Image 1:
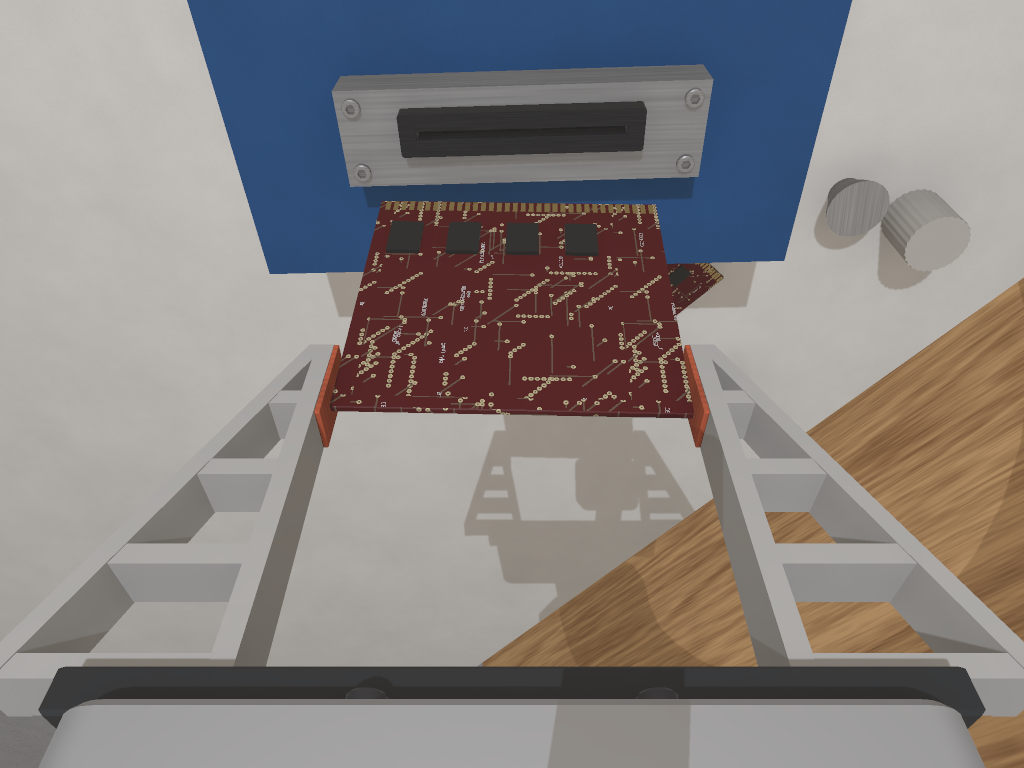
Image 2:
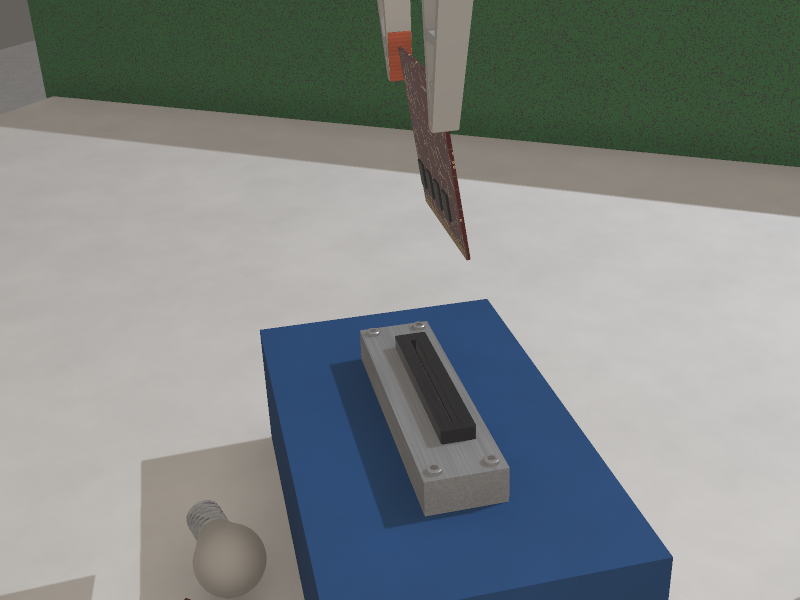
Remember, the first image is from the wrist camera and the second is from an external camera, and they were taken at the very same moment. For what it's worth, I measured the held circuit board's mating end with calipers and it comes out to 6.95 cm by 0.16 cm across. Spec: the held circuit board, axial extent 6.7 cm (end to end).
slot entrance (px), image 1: (521, 133)
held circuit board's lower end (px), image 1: (518, 204)
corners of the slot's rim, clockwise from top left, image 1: (416, 132), (627, 126), (626, 134), (417, 140)
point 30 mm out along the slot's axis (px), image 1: (522, 171)
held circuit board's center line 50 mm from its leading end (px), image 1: (513, 346)
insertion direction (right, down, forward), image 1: [0.00, -0.66, 0.75]
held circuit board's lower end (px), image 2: (446, 228)
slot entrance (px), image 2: (432, 377)
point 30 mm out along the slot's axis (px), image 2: (430, 315)
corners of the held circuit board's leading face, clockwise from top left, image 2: (426, 202), (430, 202), (469, 258), (465, 259)
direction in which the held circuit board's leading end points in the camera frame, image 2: [0.18, 0.88, 0.43]
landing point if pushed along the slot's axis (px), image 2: (448, 373)
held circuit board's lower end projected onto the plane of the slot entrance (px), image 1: (517, 110)
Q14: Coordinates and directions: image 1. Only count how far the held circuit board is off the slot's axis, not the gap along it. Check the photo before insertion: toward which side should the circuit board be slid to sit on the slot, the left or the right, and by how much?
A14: The right, 1.4 mm
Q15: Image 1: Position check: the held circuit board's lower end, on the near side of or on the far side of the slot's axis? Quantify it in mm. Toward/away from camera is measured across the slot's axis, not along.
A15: near side, 7.8 mm
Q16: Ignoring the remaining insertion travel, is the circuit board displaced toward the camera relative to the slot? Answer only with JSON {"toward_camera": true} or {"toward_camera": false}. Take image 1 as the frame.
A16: {"toward_camera": true}
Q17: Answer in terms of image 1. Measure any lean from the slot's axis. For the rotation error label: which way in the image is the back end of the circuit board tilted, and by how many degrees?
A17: Left, 2°
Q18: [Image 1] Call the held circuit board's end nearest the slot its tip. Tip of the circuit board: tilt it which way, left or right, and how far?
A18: 2° to the left
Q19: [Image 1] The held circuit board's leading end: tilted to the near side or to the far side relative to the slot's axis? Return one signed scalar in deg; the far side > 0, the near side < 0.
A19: -8
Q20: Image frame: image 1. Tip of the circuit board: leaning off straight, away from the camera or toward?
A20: Toward
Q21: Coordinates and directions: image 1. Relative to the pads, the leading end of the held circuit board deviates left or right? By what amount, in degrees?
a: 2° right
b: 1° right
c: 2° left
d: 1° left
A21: a
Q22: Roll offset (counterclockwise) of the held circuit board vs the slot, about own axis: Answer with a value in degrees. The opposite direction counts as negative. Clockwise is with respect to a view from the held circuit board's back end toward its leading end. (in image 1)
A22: -2
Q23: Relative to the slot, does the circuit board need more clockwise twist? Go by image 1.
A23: No.
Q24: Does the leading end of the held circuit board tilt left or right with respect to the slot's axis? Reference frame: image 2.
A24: right
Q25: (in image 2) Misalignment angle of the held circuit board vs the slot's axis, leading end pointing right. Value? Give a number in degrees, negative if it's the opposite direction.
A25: 8
